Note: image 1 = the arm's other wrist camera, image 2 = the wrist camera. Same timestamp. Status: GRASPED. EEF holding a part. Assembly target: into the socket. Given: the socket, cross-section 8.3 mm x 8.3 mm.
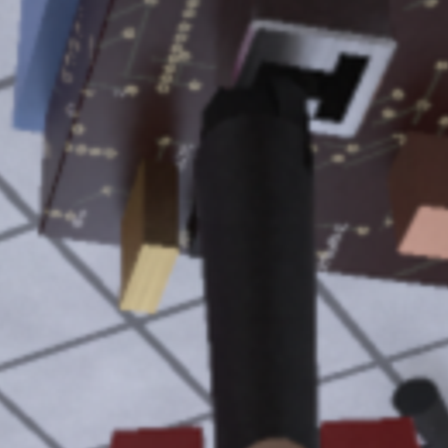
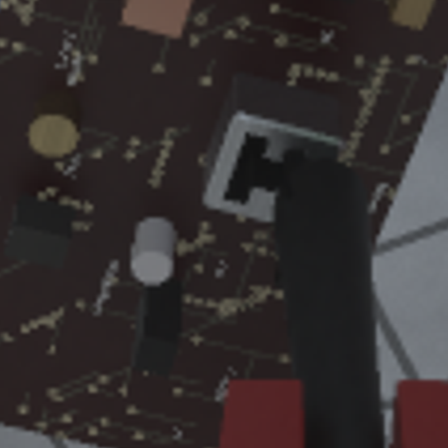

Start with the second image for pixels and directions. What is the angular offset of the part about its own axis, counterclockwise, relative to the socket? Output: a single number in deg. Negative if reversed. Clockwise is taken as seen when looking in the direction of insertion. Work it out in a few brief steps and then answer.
Across its tip, its midline runs from (291, 168) to (341, 171)
Matched to the socket, that would run from (292, 163) to (340, 175)
So it's rolled about 12° counterclockwise
Answer: 12
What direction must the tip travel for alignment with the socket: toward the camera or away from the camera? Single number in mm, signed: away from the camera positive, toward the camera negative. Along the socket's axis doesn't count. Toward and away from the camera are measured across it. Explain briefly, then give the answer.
The second image: tip at (316, 169), socket at (273, 176)
The first image: tip at (251, 96), socket at (306, 83)
Let g be the gap along the axis, d the offset away from the second image's camera, and s the offset to the right in the second image
s ≈ 4.4 mm
In the second image it looks -0.5 mm out along the axis: 0.62 g + 0.78 d - 0.02 s = -0.5
In the first image it looks 0.6 mm out along the axis: 0.78 g - 0.63 d = 0.6
Solving: g = 0.2 mm, d = -0.7 mm
Answer: 0.7
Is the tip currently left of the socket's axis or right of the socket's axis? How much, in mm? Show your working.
Tip at (316, 169), socket at (273, 176)
Gap along the axis ≈ 0.2 mm
Pushed straight in, it lands at (316, 168)
Its miss has a component of 43.5 px right
Scale that way ≈ 9.88 px/mm
Offset = 43.5 / 9.88 = 4.4 mm
Answer: 4.4 mm right
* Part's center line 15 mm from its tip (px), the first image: (259, 269)
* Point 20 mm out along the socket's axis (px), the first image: (329, 319)
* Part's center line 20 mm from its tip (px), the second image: (330, 319)
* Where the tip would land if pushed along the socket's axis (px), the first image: (251, 94)
